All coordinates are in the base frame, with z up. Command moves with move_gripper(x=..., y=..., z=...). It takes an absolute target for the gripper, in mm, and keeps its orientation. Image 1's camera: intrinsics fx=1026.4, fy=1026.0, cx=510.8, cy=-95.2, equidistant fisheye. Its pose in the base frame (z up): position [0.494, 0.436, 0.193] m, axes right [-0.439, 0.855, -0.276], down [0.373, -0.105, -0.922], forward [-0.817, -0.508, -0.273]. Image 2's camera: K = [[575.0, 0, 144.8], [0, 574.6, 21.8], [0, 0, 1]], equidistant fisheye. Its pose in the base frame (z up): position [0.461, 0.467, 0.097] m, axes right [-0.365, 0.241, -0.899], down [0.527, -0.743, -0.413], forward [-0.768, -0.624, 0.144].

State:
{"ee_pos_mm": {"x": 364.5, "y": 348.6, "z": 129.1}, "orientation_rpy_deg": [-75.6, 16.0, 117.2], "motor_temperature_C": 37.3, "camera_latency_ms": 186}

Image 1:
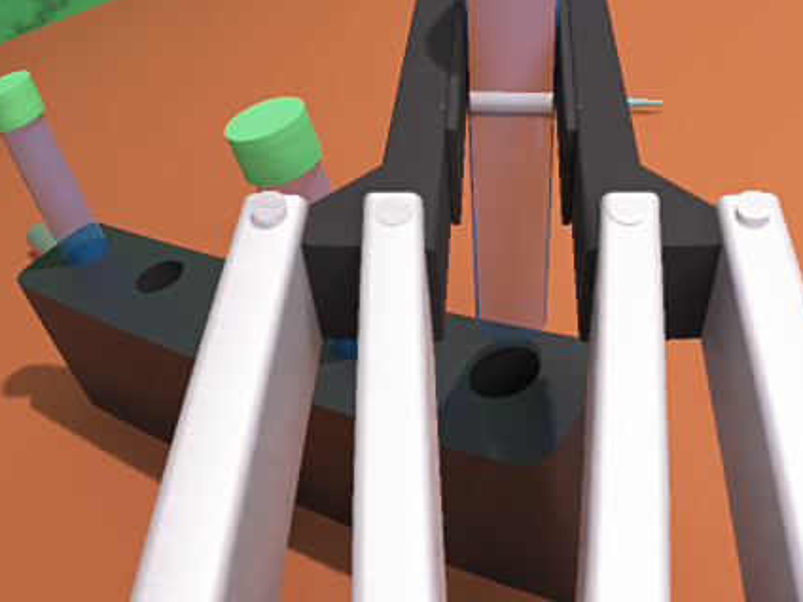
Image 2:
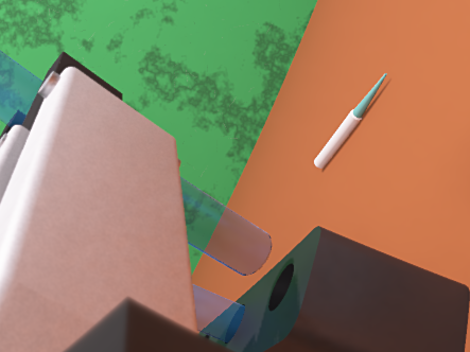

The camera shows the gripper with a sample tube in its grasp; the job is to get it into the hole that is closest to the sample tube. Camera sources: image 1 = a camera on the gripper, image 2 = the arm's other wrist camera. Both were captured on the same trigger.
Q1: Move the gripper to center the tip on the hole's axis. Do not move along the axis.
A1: move_gripper(x=370.1, y=346.3, z=129.1)
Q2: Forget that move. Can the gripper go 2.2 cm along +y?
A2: move_gripper(x=364.5, y=370.6, z=129.1)
